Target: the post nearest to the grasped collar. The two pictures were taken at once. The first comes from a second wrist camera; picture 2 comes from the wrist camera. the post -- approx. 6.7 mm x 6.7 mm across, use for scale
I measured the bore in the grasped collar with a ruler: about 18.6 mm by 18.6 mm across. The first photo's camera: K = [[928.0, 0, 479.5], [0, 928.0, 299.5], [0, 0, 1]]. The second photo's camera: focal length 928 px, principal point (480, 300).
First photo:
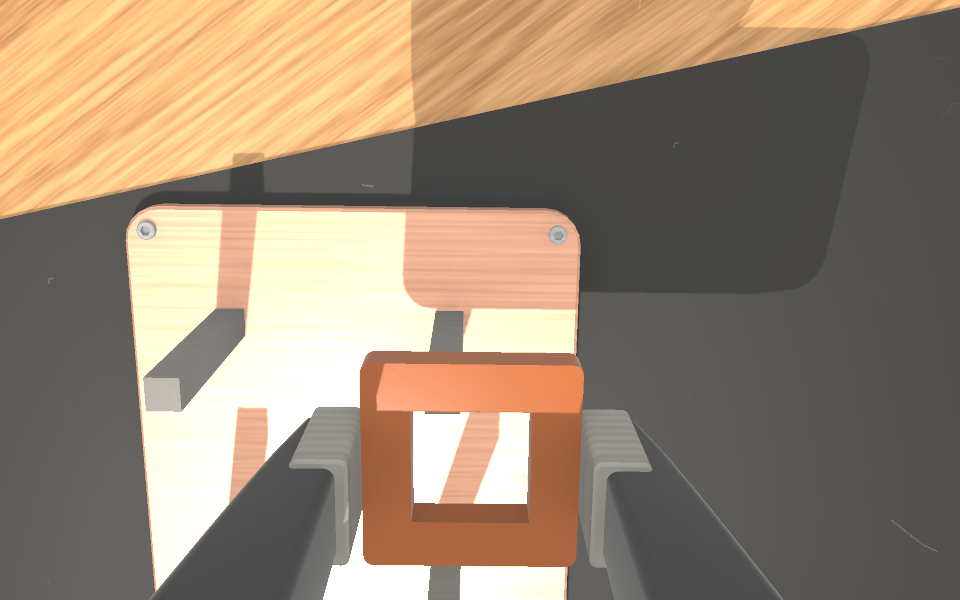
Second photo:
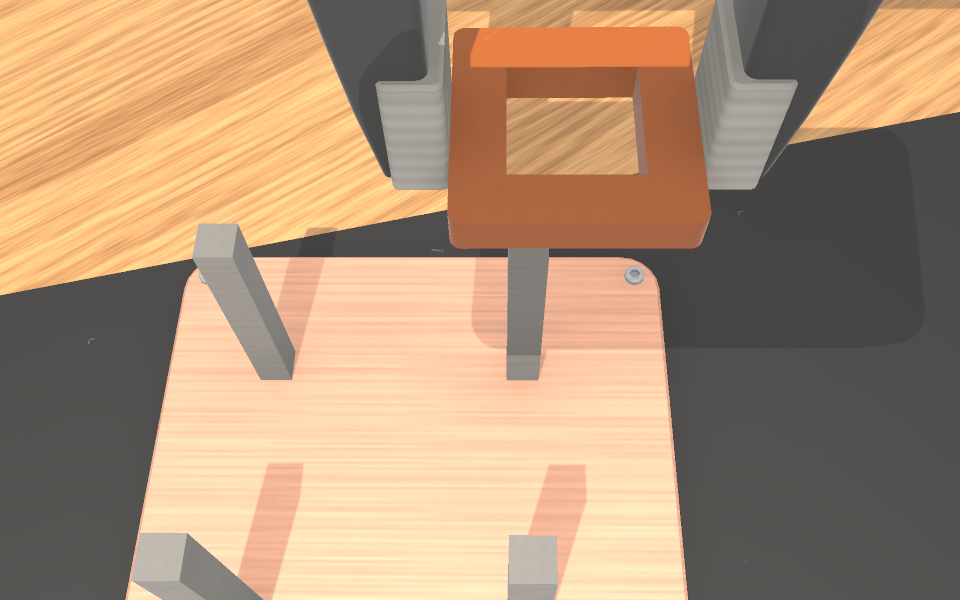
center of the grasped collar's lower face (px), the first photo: (470, 451)
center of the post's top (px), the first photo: (442, 397)
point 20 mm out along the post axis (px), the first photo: (438, 440)
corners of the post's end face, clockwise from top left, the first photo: (424, 380), (460, 381), (460, 414), (424, 414)
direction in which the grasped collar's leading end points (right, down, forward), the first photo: [0.00, -0.25, 0.97]
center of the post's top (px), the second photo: (528, 240)
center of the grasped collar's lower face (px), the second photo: (571, 148)
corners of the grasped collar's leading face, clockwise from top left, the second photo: (455, 59), (680, 58), (703, 249), (449, 249)
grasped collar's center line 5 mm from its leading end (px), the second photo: (573, 125)
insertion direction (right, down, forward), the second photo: [0.02, 0.48, 0.88]
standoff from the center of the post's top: 24 mm
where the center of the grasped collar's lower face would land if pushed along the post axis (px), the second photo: (561, 240)
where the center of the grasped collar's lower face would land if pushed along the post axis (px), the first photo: (471, 398)
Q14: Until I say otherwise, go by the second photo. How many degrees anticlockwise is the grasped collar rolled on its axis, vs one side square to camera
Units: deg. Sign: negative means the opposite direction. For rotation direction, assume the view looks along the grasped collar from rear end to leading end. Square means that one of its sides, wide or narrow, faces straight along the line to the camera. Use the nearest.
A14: +7
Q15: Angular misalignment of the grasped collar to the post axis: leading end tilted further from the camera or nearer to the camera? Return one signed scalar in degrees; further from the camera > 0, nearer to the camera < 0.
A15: 0
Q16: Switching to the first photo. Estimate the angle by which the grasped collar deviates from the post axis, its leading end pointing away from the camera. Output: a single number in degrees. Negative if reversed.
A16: 0
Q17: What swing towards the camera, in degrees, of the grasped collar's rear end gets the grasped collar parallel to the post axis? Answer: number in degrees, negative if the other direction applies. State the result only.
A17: 0
